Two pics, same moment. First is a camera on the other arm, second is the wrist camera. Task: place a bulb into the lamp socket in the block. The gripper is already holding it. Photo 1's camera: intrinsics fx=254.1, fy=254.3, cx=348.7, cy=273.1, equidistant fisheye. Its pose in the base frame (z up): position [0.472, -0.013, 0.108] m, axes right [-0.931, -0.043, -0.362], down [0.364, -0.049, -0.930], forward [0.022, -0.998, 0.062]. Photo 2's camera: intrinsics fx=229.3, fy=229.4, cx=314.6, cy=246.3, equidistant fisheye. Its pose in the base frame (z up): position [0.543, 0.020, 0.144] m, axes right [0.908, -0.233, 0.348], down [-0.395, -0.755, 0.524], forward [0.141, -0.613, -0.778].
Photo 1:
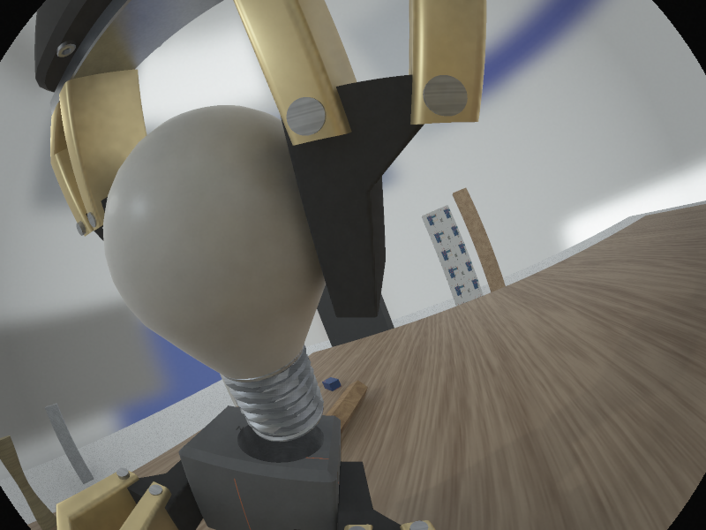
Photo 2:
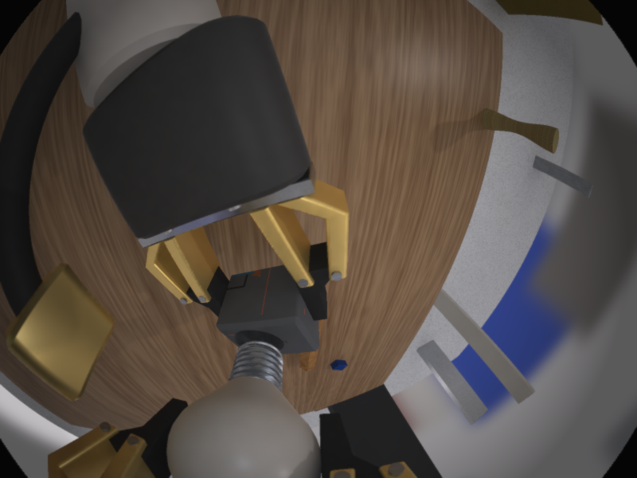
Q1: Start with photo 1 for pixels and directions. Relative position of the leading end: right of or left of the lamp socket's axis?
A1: right
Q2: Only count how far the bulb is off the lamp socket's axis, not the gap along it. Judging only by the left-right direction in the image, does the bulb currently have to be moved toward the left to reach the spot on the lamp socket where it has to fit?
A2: Yes
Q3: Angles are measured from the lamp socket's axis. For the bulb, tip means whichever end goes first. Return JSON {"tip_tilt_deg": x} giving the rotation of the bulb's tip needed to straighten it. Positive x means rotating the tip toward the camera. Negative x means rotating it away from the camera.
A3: {"tip_tilt_deg": 18}
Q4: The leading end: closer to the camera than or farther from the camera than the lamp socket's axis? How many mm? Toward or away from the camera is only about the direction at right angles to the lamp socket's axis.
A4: farther, 5.2 mm
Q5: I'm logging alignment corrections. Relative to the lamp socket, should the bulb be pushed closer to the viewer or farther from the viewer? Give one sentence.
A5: It should be pushed closer to the viewer.
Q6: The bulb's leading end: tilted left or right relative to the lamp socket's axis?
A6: right
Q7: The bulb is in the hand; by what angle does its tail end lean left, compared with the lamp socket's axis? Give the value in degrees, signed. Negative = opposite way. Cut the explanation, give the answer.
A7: +15
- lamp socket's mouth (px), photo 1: [280, 437]
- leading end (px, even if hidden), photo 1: [286, 413]
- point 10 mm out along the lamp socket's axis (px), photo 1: [277, 410]
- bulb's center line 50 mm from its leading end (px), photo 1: [230, 264]
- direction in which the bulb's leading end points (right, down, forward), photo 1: [0.17, 0.94, 0.29]
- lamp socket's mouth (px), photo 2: [258, 342]
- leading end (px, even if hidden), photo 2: [260, 356]
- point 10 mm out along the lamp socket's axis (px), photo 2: [256, 359]
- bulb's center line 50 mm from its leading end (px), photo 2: [246, 438]
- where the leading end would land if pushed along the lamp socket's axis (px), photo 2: [261, 347]
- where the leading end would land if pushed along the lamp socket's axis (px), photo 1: [288, 428]
